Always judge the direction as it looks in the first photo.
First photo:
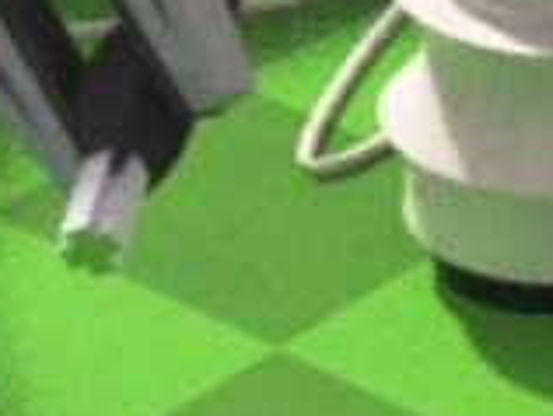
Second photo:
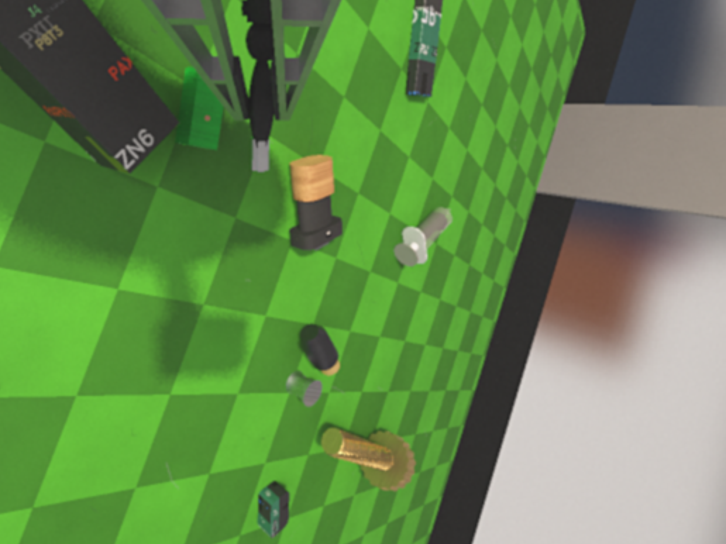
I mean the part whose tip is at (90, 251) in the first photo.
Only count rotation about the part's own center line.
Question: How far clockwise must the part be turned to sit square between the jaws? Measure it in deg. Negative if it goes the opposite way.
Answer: -16
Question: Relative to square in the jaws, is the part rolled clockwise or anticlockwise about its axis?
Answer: clockwise
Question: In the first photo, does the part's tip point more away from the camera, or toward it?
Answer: toward
